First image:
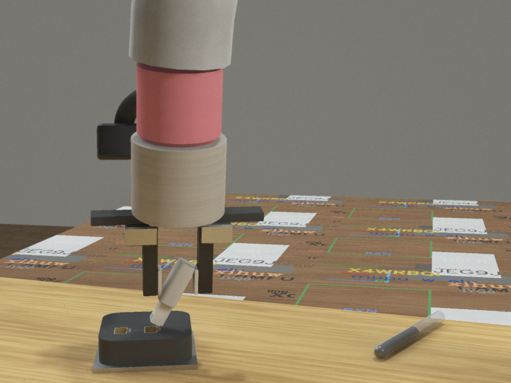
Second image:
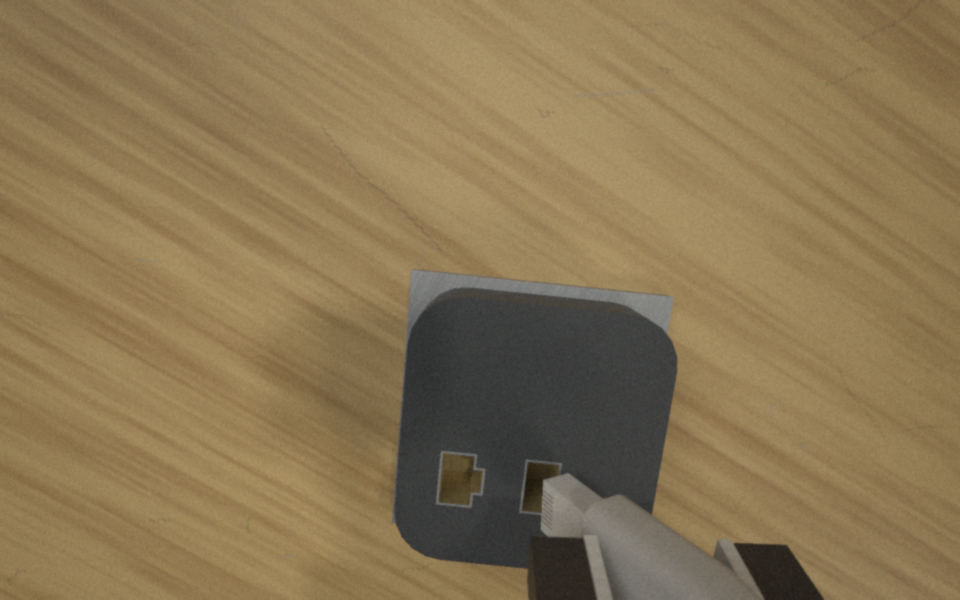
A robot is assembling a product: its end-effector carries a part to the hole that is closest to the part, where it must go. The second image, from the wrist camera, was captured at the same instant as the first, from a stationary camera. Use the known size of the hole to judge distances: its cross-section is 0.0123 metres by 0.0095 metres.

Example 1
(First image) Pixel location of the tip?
(154, 322)
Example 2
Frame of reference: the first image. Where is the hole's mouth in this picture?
(150, 329)
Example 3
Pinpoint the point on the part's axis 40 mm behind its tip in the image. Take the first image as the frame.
(184, 268)
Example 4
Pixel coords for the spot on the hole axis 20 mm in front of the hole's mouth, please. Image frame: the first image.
(150, 299)
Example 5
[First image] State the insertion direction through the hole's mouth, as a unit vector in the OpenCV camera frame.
[0.00, 0.99, 0.14]
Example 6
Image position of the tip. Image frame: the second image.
(553, 500)
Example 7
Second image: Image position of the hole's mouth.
(540, 488)
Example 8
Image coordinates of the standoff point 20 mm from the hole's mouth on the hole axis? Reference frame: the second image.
(551, 545)
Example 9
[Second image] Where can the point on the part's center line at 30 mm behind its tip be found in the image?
(663, 593)
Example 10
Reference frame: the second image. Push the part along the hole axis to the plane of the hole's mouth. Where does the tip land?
(551, 488)
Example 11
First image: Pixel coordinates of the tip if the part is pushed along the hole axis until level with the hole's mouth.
(154, 329)
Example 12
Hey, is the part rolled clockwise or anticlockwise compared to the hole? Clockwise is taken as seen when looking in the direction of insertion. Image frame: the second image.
anticlockwise
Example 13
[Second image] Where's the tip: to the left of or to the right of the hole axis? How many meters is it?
right, 0.0024 m
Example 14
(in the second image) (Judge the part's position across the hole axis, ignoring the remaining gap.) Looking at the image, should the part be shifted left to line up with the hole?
Yes
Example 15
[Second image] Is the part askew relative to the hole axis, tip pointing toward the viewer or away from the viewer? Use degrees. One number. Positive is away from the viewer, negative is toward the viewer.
-8.1
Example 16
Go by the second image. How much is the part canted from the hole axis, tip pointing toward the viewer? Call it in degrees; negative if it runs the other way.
+8.1
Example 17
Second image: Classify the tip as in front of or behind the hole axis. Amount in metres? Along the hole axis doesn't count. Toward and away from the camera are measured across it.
behind, 0.0006 m
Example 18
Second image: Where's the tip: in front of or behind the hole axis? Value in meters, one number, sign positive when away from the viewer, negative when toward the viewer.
+0.0006
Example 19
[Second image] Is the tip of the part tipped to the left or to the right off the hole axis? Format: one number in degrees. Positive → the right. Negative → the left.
-28.6
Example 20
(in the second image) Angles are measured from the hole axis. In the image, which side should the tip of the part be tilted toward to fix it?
Right
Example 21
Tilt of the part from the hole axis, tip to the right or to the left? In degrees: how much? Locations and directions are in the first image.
left, 29.6 degrees
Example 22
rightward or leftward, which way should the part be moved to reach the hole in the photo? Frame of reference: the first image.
leftward
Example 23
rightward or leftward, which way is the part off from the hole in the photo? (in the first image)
rightward
